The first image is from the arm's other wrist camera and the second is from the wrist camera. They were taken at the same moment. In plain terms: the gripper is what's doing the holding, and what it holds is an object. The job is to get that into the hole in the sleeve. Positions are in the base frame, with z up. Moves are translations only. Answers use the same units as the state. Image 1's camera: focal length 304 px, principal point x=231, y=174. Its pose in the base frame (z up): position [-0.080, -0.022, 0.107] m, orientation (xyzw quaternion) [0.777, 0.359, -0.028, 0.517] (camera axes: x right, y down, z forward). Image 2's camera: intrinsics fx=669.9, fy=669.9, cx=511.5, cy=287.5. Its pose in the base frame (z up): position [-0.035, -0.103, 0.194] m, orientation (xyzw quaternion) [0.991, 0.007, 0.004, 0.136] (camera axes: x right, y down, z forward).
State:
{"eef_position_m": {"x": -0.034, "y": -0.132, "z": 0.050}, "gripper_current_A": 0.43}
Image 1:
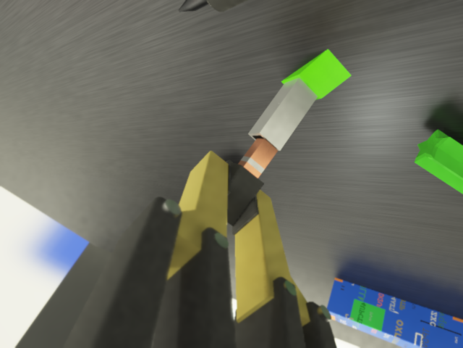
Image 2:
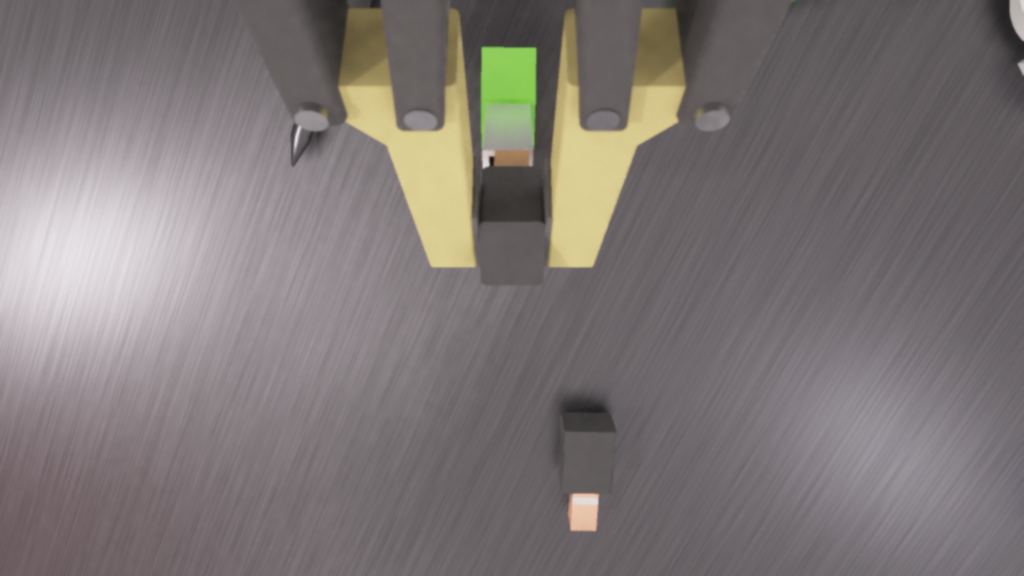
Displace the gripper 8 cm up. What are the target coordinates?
{"x": -0.034, "y": -0.132, "z": 0.130}
